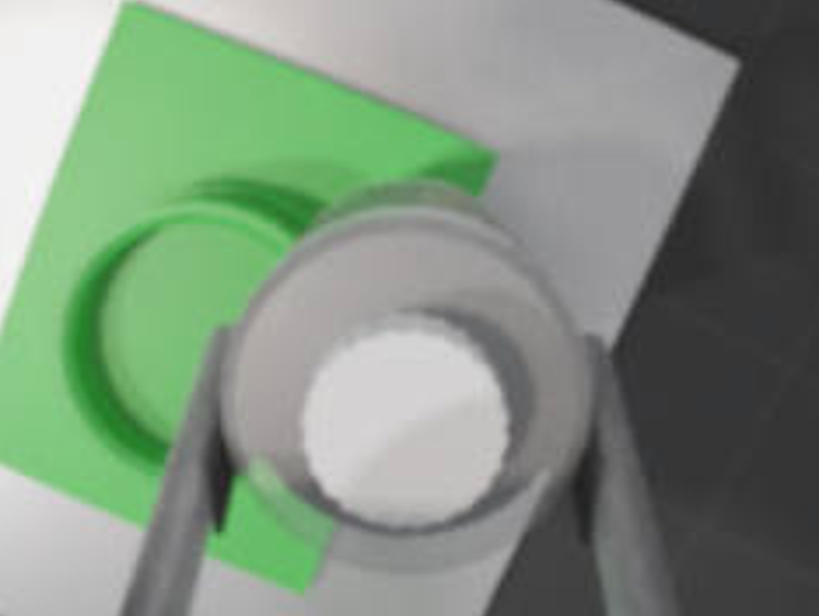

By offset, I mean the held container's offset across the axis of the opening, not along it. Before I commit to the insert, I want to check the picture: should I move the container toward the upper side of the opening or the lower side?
Move it toward the lower side in the picture.

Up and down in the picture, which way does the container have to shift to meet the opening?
Down
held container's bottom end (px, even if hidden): (408, 299)
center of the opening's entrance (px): (194, 353)
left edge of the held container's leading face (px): (296, 299)
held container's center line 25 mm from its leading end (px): (407, 322)
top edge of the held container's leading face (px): (408, 187)
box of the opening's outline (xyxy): [70, 223, 323, 476]
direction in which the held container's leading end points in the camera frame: [0.00, -0.19, 0.98]

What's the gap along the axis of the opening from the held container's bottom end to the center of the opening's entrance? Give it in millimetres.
Unclear from this far: probably 0 to 5 mm. A closer look would help.
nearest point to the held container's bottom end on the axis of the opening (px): (194, 353)
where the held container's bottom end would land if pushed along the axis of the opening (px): (408, 299)
